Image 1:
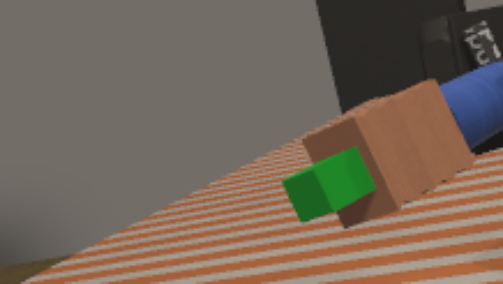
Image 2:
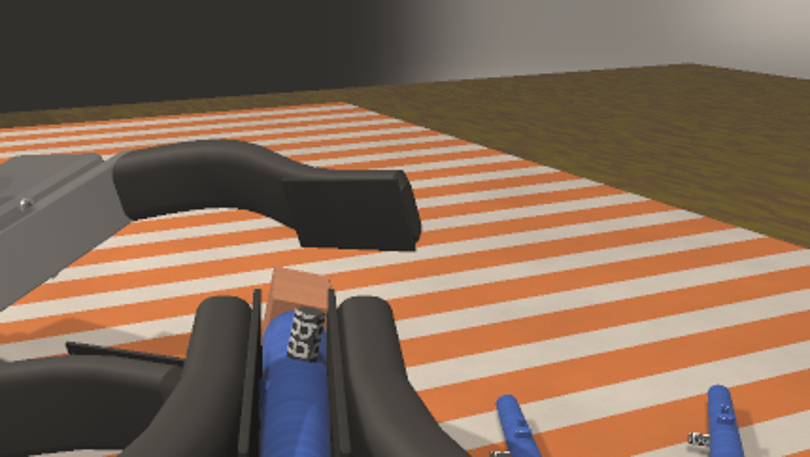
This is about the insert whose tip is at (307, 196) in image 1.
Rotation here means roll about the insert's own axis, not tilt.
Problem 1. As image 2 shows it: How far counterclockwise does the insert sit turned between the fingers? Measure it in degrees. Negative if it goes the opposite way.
-11

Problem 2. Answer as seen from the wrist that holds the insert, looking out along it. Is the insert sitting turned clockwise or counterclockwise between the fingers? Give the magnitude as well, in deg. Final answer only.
clockwise, 11 deg

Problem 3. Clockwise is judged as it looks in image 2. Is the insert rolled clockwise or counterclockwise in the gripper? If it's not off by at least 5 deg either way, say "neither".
clockwise

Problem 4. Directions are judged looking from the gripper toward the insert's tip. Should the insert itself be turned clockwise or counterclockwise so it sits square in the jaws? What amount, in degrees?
counterclockwise, 11 deg
